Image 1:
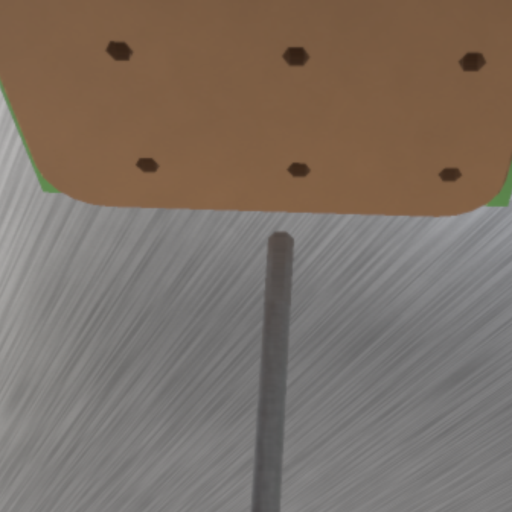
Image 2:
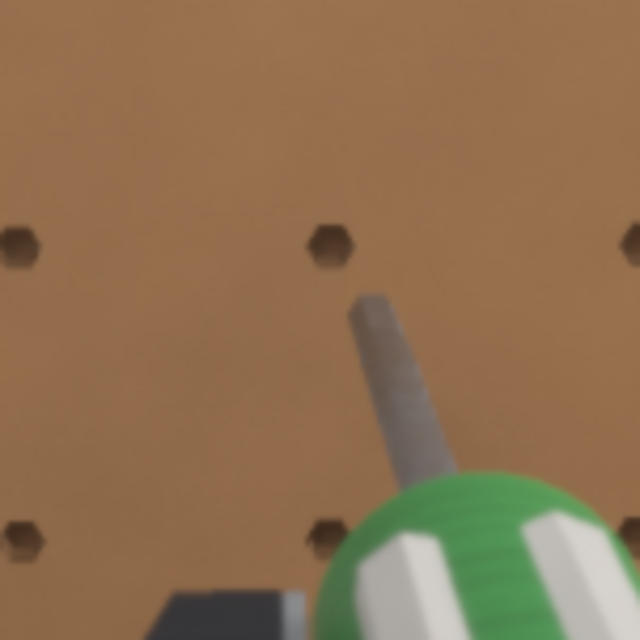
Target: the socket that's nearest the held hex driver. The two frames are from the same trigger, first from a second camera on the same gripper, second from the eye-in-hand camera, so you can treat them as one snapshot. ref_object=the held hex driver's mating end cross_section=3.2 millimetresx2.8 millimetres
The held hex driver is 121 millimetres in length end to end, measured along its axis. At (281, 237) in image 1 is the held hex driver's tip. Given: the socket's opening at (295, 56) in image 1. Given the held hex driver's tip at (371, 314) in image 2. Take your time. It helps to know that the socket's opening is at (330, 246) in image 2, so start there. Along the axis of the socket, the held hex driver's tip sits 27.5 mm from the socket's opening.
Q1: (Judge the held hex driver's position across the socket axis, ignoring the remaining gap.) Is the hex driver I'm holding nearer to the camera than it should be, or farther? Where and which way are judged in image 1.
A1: It's farther than it should be.
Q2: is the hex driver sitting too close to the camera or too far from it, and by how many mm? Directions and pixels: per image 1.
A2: too far from the camera, 1.9 mm
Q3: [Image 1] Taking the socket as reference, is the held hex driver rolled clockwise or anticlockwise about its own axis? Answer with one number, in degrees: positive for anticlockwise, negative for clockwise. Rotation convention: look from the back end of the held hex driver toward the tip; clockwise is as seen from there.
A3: 0.7
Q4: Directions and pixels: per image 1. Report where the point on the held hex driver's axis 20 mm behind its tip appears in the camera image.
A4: (272, 381)
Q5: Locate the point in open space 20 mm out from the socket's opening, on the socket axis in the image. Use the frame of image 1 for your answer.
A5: (289, 178)
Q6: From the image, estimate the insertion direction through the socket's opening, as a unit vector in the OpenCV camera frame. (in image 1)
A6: [0.03, -0.92, 0.38]
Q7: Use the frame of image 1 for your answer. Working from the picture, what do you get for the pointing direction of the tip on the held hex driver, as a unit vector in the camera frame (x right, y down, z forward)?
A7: [0.03, -0.92, 0.38]
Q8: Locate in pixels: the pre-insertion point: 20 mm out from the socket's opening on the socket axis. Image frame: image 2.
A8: (351, 313)
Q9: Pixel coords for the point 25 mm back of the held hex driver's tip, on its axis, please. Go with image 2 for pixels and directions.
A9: (410, 427)
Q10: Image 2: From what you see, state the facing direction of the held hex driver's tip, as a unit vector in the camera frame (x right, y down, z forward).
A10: [0.00, -0.15, 0.99]
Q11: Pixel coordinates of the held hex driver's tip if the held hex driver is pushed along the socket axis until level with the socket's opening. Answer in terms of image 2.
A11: (340, 221)
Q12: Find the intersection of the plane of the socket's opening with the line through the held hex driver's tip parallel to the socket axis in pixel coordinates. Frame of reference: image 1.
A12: (290, 67)
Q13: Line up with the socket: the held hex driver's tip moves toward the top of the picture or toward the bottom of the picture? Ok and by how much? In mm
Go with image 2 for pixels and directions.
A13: 1.9 mm down
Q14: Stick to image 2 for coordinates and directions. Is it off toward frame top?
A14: Yes
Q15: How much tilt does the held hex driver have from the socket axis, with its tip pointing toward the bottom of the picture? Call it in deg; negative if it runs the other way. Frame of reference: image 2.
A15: 0.0
